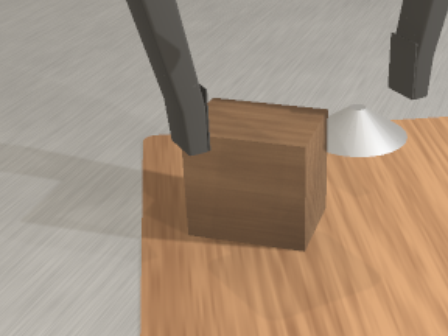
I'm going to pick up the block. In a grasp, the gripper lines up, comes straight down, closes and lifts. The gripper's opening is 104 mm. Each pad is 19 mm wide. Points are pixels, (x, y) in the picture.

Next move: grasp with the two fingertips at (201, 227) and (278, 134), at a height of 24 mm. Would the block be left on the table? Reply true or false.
false
